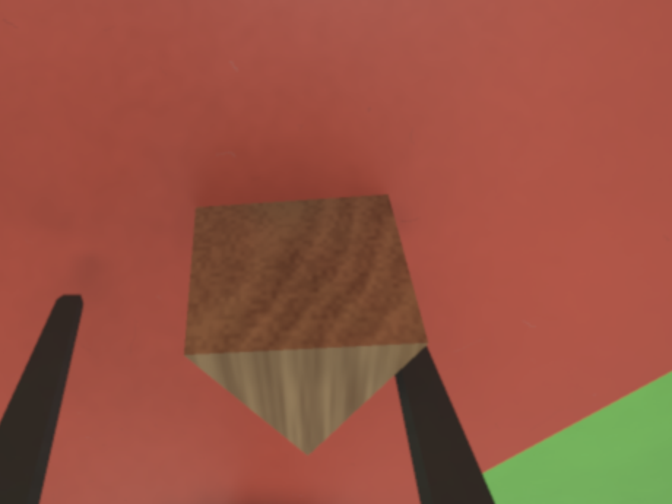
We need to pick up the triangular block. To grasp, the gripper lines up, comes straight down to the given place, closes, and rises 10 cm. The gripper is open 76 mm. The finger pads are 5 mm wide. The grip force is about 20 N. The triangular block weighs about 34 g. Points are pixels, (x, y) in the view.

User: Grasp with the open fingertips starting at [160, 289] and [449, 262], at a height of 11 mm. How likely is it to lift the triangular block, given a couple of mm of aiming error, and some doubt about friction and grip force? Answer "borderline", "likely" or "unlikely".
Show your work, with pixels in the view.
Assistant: Way in: clear.
The fingers overlap it by 31 mm from their tips.
Width at the pads: 36 mm
Once gripped, the pads press on it about 25° from head-on.
Weight: about 34 g
Center of mass: [298, 311], 1 mm horizontally from the middle of where it's gripped
The pads can hold that.
Answer: likely
